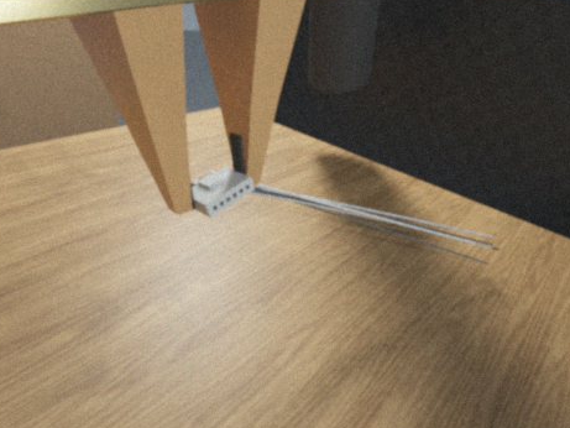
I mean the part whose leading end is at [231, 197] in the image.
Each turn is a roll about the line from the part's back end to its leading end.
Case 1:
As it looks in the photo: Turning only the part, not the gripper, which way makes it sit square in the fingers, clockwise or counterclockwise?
Clockwise
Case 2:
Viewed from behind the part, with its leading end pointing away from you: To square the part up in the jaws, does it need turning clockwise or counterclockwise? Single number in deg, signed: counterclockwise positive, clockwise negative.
12
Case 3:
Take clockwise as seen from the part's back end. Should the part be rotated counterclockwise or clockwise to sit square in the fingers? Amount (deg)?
12° counterclockwise
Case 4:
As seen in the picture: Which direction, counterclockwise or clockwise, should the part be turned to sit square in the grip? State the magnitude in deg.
12° clockwise
